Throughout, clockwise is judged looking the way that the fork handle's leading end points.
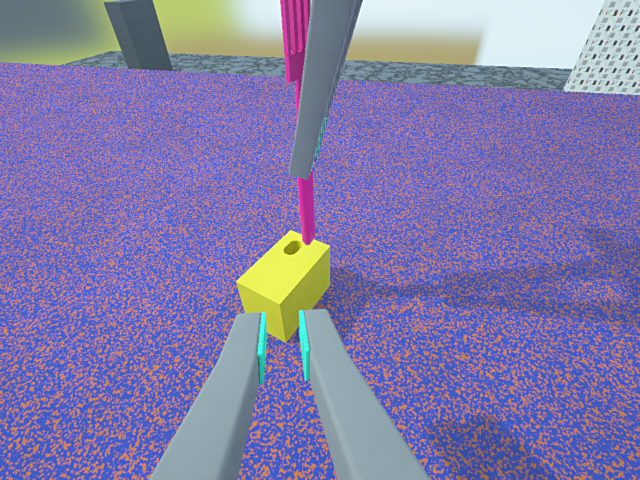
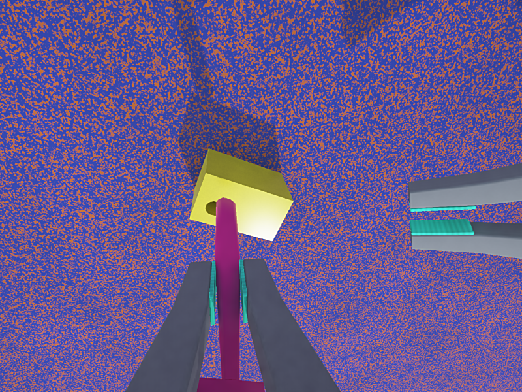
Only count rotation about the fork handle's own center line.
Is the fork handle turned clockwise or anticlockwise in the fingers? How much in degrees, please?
clockwise, 18 degrees
